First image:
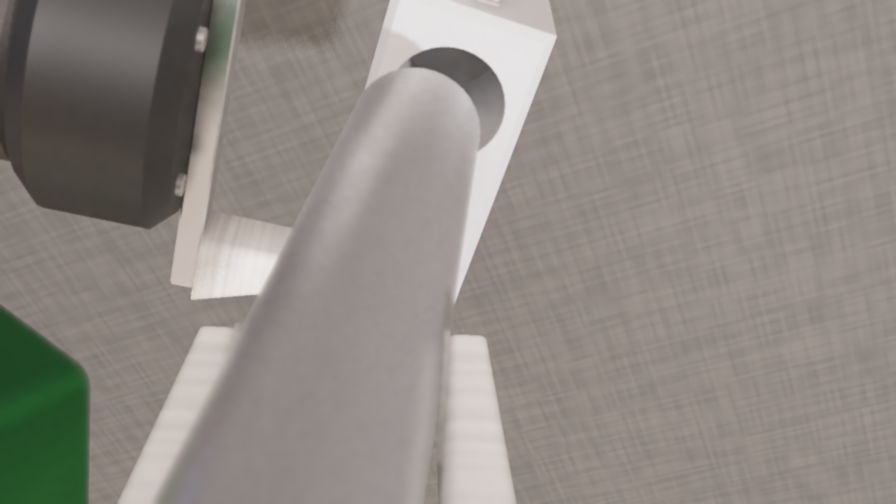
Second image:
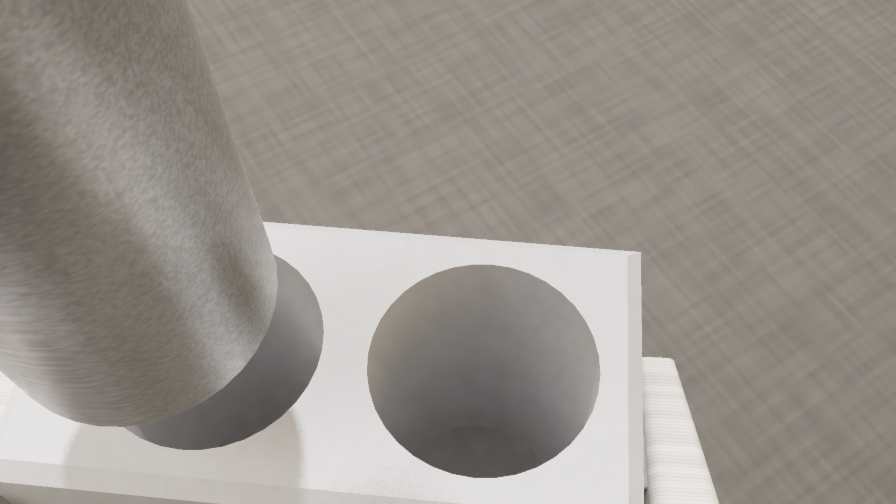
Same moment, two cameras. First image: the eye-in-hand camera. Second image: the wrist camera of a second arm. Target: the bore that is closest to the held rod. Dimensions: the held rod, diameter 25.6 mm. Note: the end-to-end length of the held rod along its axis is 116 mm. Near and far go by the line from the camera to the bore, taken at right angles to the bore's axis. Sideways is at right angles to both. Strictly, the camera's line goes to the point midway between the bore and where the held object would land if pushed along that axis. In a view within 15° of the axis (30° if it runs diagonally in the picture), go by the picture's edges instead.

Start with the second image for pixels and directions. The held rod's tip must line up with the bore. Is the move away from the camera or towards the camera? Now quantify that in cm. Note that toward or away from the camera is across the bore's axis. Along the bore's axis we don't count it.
0.39 cm away
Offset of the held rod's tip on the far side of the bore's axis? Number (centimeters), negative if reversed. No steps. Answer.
-0.39
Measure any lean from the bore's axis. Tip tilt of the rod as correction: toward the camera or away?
As correction, the tip should be tilted 2° toward the camera.
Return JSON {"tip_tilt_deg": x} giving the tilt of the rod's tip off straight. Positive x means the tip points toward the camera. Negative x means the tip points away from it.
{"tip_tilt_deg": -2}
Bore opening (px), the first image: (445, 105)
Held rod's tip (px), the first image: (415, 130)
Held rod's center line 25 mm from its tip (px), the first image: (398, 182)
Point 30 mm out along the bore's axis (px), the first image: (438, 159)
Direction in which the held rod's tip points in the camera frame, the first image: [0.09, -0.49, 0.87]
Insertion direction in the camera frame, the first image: [0.04, -0.49, 0.87]
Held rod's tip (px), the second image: (139, 293)
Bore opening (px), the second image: (209, 339)
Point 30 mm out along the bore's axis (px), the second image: (129, 185)
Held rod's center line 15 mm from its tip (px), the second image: (82, 208)
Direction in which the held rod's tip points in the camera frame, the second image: [0.00, 0.49, 0.87]
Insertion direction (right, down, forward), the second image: [0.01, 0.53, 0.85]
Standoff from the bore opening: 2.04 cm
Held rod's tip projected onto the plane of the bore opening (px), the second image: (193, 382)
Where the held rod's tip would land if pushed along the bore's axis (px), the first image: (422, 95)
